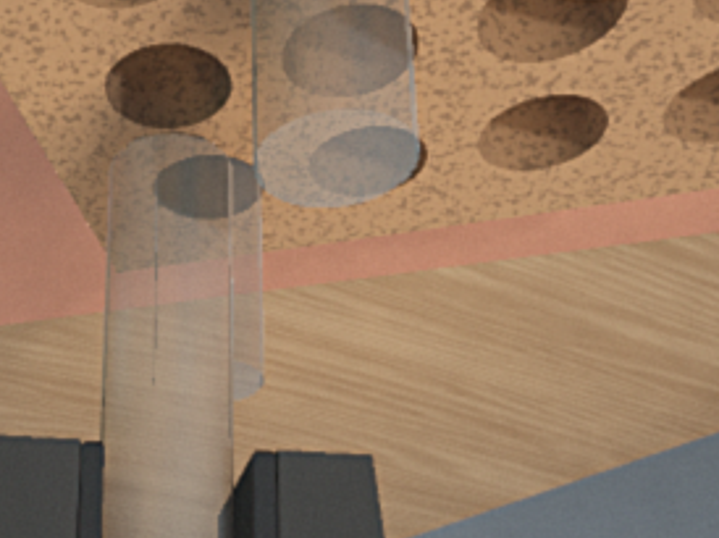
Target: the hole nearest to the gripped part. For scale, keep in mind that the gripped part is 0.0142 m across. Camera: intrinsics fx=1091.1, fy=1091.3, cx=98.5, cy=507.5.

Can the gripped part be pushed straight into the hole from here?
Yes. It's lined up and straight, so guide it straight in.
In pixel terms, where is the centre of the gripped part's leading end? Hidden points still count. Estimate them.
(170, 165)
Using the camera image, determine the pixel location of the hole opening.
(168, 88)
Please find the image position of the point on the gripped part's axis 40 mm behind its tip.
(165, 492)
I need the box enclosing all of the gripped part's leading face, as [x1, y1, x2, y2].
[115, 131, 225, 197]
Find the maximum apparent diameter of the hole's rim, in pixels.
127 px
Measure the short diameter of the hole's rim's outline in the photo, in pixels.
85 px
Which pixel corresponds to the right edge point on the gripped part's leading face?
(225, 165)
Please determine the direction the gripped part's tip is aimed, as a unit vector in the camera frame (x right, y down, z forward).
[0.03, -0.95, 0.31]
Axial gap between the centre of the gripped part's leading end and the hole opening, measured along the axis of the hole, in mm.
10.7 mm
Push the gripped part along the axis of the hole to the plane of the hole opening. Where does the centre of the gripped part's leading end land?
(171, 88)
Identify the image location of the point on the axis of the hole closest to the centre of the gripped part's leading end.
(167, 165)
